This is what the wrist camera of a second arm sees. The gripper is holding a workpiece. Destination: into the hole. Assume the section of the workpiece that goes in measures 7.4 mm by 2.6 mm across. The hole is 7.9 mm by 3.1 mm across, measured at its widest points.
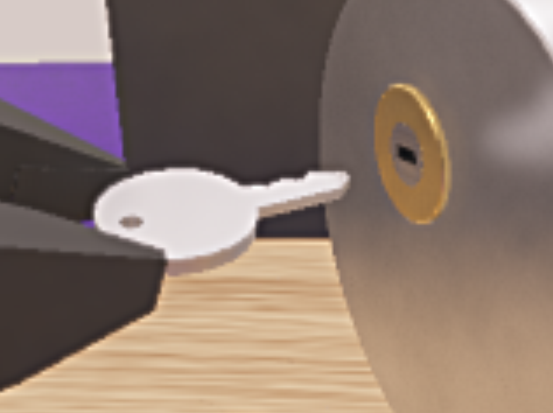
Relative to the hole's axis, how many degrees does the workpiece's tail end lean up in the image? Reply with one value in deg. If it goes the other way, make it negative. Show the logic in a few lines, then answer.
Tip at (345, 179)
30 mm back along its center line: (200, 214)
If it were straight, that would be at (197, 212)
The difference has a component of 2.3 px down in the image
At about 5.52 px/mm, that's 2.3 / 5.52 = 0.4 mm
Its tail end leans asin(0.4 / 30) = 1° that way, so its tip points up in the image
=> -1
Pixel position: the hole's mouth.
(406, 154)
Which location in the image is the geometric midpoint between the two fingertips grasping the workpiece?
(141, 231)
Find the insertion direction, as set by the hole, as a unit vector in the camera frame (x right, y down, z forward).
[0.84, -0.15, 0.51]
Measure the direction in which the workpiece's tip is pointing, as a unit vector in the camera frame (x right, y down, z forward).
[0.82, -0.16, 0.55]
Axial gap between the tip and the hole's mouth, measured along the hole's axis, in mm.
15.7 mm
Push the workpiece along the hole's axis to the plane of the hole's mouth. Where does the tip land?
(415, 164)
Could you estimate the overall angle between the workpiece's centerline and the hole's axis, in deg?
3
